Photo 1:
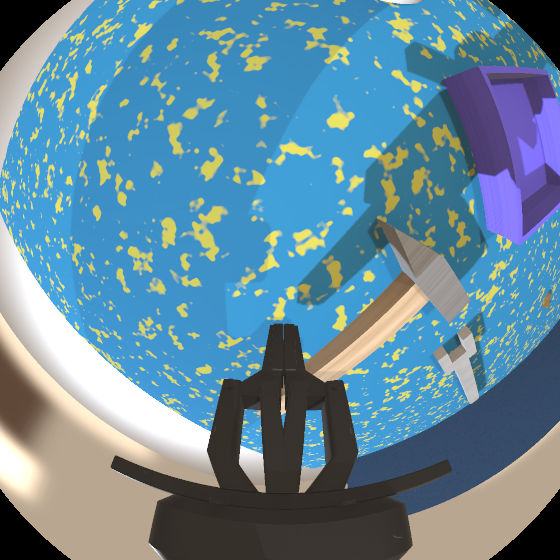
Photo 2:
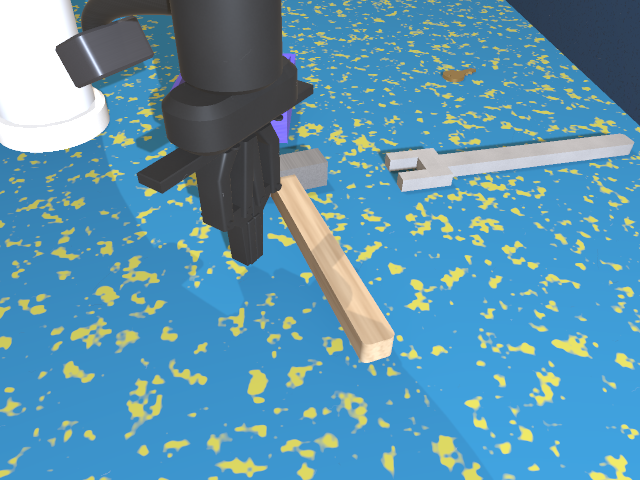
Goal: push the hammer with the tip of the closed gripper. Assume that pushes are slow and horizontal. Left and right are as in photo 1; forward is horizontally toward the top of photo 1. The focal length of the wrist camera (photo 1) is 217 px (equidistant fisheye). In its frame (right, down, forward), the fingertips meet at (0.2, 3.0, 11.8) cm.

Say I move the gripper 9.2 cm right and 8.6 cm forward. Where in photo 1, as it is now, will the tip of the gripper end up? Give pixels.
(463, 190)

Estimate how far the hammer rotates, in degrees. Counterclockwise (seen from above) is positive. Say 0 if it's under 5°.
-56

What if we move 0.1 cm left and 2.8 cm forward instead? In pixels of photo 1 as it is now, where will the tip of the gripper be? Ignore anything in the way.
(282, 289)

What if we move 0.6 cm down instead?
(283, 326)

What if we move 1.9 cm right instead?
(316, 333)

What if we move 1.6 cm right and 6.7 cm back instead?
(303, 396)

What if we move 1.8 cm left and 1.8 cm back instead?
(254, 354)
